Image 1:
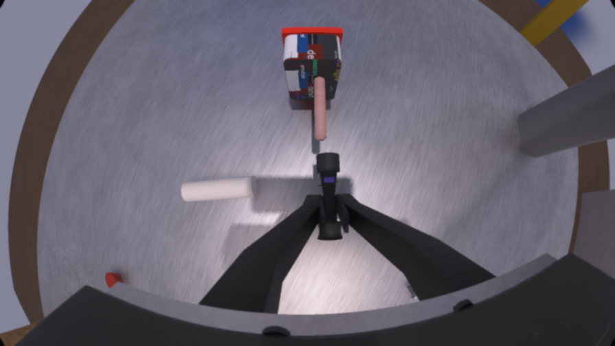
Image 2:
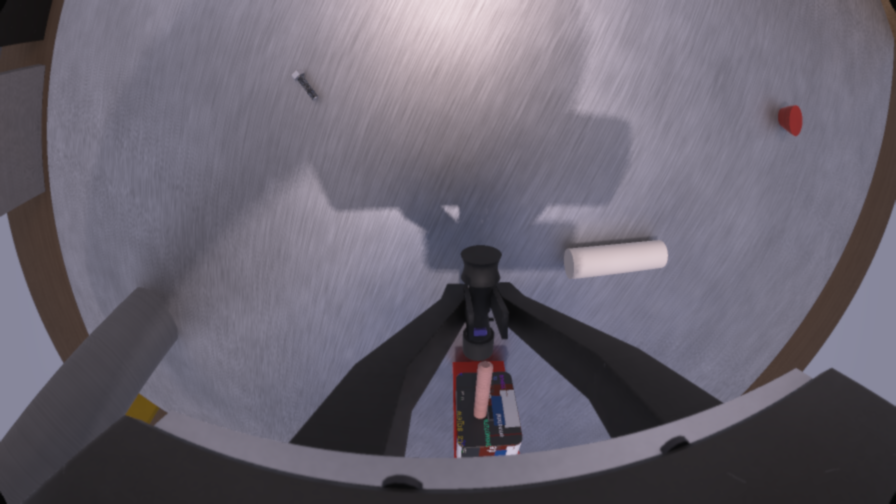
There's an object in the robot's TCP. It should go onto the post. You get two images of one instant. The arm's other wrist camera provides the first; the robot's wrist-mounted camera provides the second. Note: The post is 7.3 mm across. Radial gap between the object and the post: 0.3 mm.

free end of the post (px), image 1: (320, 140)
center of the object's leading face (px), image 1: (327, 154)
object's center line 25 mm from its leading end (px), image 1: (329, 196)
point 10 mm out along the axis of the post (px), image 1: (320, 156)
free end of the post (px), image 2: (485, 364)
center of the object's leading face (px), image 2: (477, 350)
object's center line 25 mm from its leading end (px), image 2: (479, 307)
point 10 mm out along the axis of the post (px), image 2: (487, 350)
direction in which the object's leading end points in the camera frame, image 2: [0.03, 0.89, 0.46]
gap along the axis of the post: 9.0 mm
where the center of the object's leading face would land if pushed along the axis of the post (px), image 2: (476, 363)
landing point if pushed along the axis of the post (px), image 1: (327, 140)
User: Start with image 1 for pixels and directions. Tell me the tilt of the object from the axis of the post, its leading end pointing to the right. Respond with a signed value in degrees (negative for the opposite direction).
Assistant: -1
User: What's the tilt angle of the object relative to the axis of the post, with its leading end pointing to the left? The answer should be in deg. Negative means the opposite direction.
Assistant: 1
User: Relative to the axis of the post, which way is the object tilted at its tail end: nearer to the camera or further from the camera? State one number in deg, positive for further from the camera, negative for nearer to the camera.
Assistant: 0
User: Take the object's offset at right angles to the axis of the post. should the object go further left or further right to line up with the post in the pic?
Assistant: further left
